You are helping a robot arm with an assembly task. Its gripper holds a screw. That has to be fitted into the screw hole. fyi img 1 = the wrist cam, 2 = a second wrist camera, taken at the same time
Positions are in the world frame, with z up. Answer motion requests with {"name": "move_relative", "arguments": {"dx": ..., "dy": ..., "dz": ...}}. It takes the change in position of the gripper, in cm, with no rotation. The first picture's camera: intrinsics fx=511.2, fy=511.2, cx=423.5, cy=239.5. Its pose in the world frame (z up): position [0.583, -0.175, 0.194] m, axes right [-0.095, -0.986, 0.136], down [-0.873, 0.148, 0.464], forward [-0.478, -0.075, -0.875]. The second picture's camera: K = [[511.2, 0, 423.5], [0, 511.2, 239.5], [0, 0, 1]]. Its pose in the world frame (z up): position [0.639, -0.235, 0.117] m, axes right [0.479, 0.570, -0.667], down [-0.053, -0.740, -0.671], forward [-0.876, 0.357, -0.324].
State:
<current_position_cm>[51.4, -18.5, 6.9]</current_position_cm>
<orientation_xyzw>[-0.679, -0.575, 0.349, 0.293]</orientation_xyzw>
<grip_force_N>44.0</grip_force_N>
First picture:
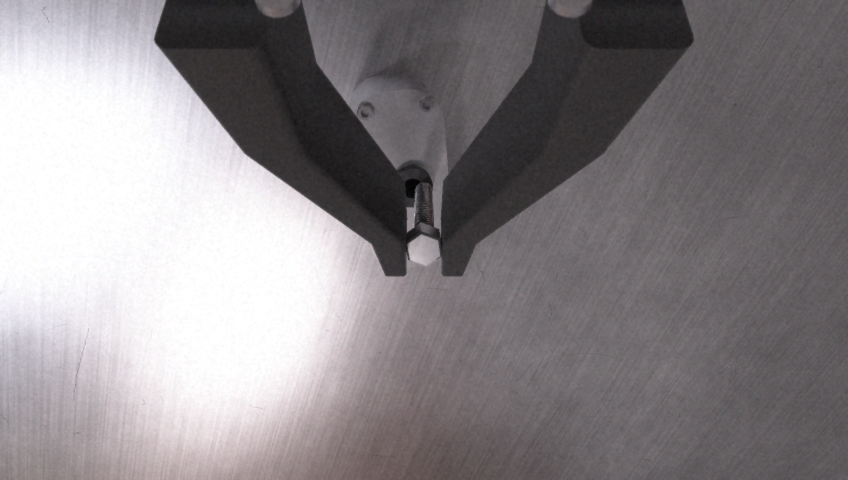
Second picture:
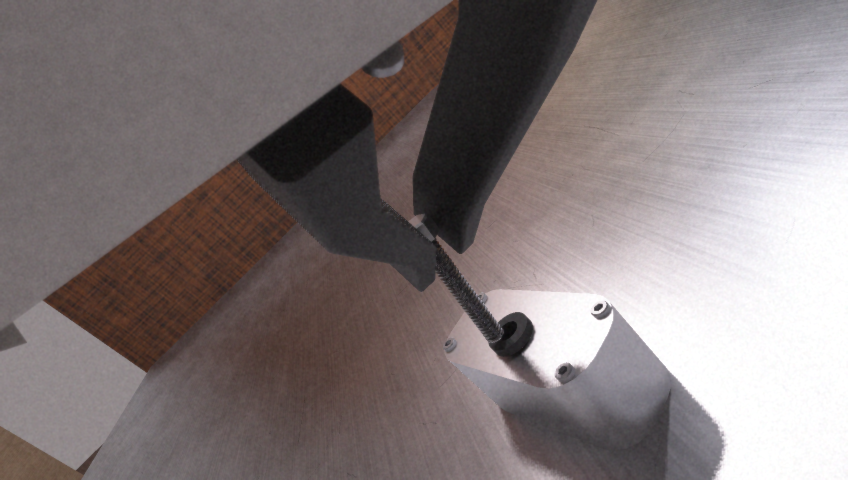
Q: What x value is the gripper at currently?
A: 51.4 cm
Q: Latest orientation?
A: [-0.679, -0.575, 0.349, 0.293]
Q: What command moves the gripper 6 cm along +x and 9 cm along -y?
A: {"name": "move_relative", "arguments": {"dx": 6.0, "dy": -9.0, "dz": 0.0}}
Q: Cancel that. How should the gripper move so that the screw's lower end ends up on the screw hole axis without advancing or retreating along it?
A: {"name": "move_relative", "arguments": {"dx": 0.0, "dy": 0.4, "dz": 0.0}}
